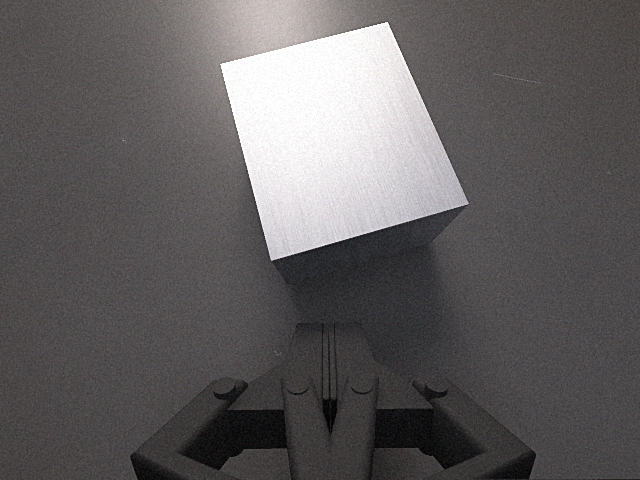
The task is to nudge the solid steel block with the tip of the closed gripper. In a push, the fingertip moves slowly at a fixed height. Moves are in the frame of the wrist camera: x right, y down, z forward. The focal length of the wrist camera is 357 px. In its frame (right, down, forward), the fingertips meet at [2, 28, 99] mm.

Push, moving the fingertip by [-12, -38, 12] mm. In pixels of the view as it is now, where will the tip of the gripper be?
[288, 205]

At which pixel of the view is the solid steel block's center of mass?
[334, 160]

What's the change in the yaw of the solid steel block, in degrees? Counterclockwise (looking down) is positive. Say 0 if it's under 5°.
-24

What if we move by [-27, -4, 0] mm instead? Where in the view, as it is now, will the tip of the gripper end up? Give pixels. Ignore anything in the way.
[232, 324]
